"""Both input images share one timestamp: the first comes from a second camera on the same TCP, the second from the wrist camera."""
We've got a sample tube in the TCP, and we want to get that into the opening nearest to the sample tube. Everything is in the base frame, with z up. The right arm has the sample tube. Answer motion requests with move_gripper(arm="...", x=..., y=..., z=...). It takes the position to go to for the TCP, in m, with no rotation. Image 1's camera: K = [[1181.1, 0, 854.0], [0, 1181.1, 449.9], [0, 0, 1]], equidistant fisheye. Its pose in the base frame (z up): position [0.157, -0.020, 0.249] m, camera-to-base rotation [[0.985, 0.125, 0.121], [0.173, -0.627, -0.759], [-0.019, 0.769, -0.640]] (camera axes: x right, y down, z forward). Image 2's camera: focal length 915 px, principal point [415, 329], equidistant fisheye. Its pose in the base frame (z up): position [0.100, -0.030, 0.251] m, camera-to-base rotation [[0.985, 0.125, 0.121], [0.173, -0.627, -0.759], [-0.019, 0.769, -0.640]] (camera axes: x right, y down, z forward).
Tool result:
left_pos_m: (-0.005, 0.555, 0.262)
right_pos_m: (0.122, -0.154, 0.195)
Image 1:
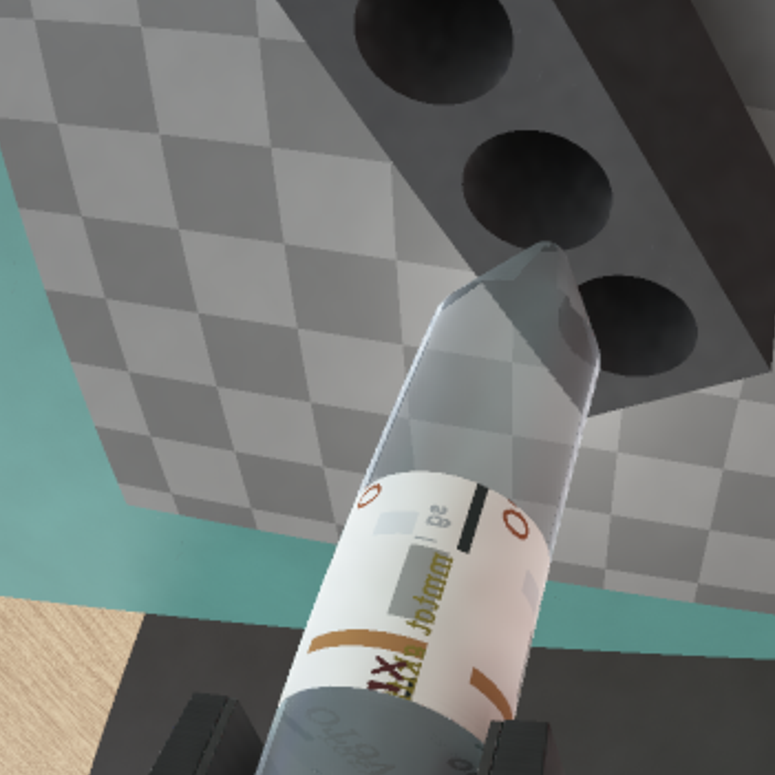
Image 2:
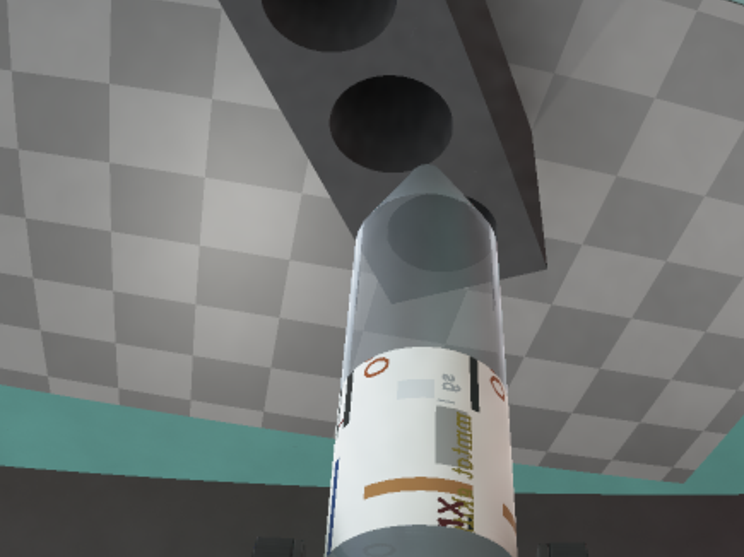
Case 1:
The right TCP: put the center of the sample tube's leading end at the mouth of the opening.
move_gripper(arm="right", x=0.114, y=-0.162, z=0.168)
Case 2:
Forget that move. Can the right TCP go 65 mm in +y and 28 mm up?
move_gripper(arm="right", x=0.122, y=-0.089, z=0.223)
